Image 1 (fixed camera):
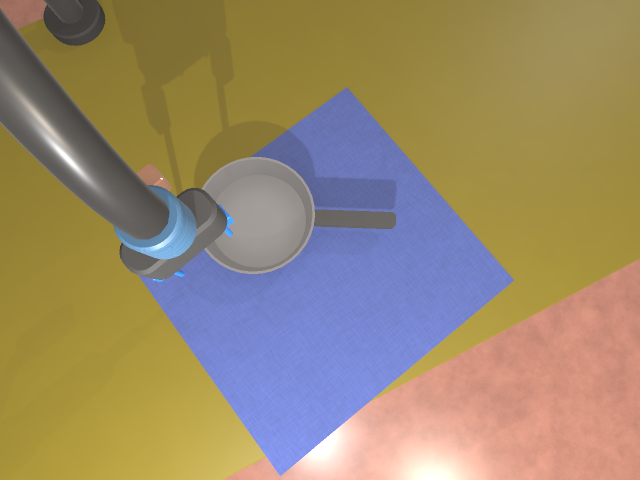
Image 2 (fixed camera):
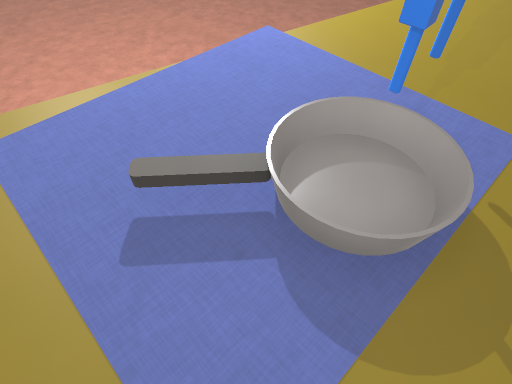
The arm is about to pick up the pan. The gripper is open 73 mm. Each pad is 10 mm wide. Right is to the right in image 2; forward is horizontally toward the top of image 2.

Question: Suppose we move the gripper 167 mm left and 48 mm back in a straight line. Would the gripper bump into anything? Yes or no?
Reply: No
